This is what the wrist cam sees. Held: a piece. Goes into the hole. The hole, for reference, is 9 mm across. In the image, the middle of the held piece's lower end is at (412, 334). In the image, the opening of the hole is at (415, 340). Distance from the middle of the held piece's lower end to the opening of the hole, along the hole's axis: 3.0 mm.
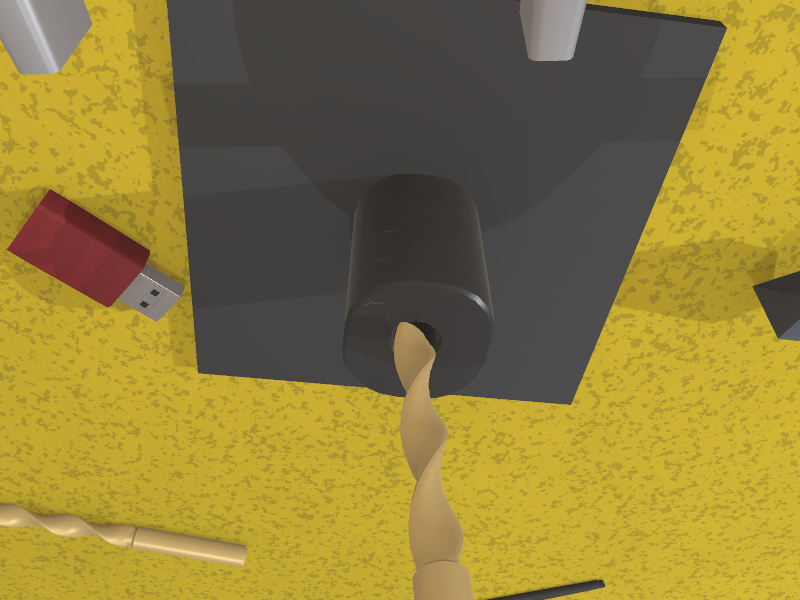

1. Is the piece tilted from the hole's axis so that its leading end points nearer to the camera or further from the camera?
further
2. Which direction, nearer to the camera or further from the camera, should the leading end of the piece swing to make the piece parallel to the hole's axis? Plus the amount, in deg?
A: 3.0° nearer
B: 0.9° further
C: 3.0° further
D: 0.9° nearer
A
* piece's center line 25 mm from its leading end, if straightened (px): (414, 438)
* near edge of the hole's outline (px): (415, 323)
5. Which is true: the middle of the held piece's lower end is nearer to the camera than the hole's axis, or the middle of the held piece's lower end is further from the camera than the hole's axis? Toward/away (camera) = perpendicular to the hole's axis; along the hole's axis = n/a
nearer
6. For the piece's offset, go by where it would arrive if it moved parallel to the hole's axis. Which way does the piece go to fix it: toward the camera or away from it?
Away from the camera, 4.5 mm.
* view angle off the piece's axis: 39.8°
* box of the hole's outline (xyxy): [392, 323, 438, 357]
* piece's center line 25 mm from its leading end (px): (424, 432)
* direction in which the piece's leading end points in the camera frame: [-0.06, -0.60, 0.80]
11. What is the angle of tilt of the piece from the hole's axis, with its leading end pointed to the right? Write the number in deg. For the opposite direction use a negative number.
-3.6
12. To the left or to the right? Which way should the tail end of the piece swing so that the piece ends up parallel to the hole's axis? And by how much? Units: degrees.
3.6° left
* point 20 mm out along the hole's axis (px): (417, 418)
